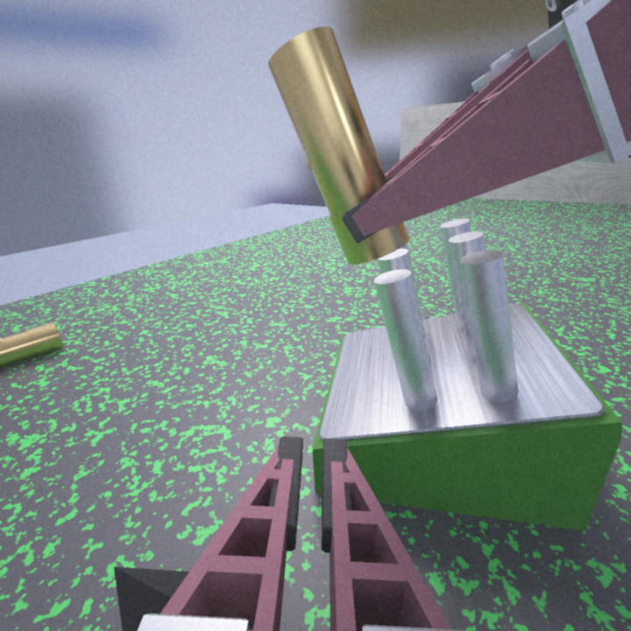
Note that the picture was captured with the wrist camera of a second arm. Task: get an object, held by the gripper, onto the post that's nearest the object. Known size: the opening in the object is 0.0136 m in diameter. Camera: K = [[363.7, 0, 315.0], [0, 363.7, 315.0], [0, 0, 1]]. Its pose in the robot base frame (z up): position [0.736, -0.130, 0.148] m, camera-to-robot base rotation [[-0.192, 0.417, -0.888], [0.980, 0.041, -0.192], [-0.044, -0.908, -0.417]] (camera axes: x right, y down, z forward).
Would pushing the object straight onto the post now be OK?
No. Tilt the object's back end 7° to the right, pivoting on its leading end. Move the object 3 mm to the right and 5 mm away from the viewer. Then slide it straight on.
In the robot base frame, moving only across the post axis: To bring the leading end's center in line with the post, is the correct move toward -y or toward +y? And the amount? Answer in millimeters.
+y, 2 mm
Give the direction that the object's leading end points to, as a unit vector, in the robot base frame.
[0.02, 0.38, -0.93]
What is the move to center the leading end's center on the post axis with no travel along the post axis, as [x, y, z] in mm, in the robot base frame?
[-4.7, 2.2, 0.6]
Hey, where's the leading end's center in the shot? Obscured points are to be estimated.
[378, 251]
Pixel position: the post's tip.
[392, 276]
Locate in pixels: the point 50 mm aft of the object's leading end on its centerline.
[317, 94]
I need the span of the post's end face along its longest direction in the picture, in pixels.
38 px
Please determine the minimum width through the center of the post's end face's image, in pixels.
12 px
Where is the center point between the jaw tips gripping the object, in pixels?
[352, 220]
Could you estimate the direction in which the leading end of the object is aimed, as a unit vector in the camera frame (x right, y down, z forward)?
[0.41, 0.86, 0.30]
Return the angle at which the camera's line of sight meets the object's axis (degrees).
78°
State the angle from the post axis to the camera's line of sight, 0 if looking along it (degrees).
72°
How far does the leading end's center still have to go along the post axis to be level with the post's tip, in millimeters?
11 mm
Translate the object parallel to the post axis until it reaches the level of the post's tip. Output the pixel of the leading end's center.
[385, 282]
